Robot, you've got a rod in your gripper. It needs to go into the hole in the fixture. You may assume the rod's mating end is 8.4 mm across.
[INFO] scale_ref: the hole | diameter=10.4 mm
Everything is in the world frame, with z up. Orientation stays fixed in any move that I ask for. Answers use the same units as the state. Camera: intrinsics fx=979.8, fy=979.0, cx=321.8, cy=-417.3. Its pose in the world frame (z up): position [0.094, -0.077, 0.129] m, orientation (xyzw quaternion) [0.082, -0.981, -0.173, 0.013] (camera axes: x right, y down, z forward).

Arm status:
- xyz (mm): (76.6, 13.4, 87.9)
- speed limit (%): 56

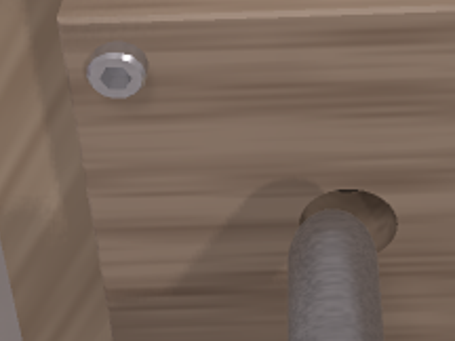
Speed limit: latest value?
56%
